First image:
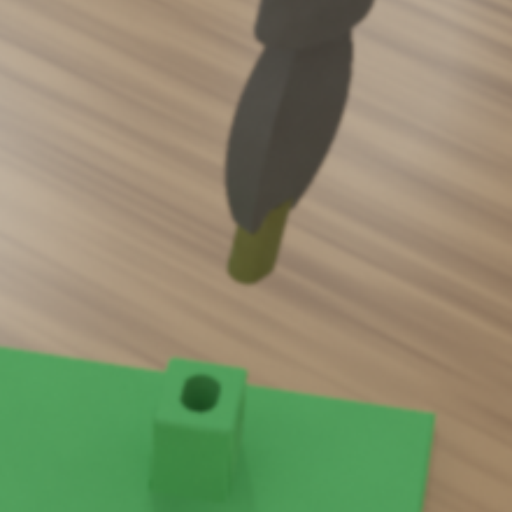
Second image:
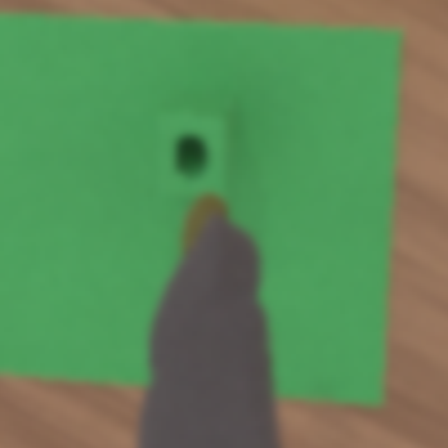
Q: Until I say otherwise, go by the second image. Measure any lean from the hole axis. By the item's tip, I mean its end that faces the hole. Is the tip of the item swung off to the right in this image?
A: No.

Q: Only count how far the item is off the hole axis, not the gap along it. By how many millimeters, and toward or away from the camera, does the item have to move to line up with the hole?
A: 2 mm away from the camera.

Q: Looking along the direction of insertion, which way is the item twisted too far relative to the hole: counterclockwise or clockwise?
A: clockwise

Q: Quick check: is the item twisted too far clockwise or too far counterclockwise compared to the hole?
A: clockwise

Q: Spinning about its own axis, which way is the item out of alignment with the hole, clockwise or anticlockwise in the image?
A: It's out clockwise.

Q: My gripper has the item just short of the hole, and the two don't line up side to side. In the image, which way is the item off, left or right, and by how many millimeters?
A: Right, 5 mm

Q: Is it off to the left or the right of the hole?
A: right
